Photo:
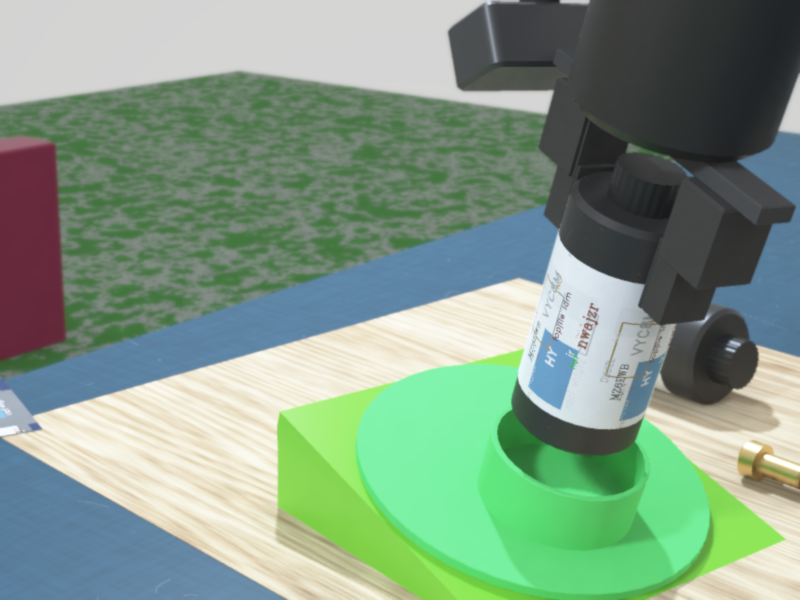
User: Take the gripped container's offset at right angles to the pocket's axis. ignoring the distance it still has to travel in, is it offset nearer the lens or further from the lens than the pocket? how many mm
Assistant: further from the lens, 2 mm
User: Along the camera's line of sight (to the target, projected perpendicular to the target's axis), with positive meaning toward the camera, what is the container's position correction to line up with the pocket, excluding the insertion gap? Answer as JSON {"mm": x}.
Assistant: {"mm": 2}
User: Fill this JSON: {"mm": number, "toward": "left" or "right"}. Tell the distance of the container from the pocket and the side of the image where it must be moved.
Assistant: {"mm": 2, "toward": "right"}
